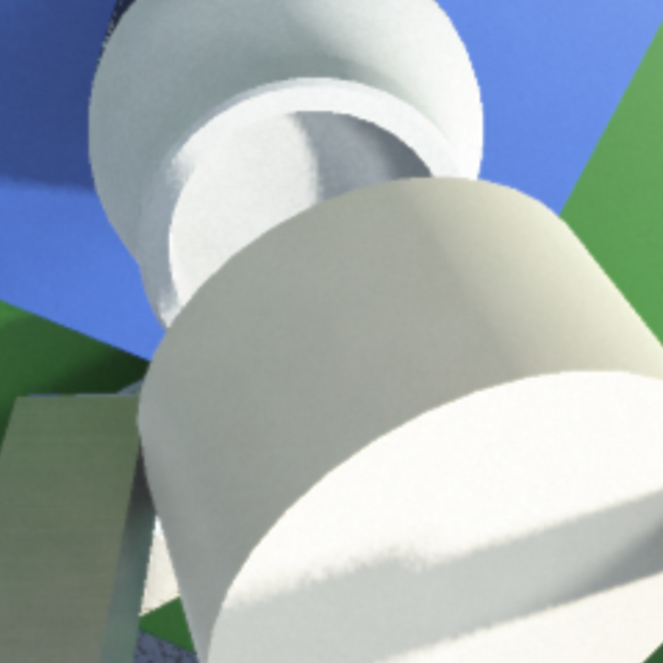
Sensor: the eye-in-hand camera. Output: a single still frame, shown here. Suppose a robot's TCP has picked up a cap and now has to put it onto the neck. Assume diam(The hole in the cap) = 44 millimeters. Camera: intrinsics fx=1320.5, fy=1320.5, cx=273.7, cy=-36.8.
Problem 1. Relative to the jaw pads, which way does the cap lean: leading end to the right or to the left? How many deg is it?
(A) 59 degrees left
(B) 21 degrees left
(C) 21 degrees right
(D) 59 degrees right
B
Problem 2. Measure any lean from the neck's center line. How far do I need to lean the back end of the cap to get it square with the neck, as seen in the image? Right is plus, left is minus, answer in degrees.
-10°
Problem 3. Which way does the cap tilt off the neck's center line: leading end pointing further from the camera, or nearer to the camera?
nearer
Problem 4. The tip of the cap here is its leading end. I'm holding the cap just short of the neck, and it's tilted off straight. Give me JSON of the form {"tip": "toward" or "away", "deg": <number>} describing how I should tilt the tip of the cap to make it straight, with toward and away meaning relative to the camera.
{"tip": "away", "deg": 20}
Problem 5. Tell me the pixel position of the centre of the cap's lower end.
(374, 374)
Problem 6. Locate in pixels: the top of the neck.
(311, 246)
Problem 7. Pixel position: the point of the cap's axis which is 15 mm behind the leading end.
(436, 495)
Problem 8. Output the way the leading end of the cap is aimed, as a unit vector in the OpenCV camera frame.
[-0.30, -0.45, 0.84]
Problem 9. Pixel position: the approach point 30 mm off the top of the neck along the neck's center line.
(336, 364)
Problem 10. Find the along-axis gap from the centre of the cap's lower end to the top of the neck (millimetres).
34.1
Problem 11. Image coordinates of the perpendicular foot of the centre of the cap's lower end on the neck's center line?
(341, 385)
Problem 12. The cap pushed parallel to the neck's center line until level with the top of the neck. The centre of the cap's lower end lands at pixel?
(337, 238)
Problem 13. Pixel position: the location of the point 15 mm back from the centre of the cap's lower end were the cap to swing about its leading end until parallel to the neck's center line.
(397, 459)
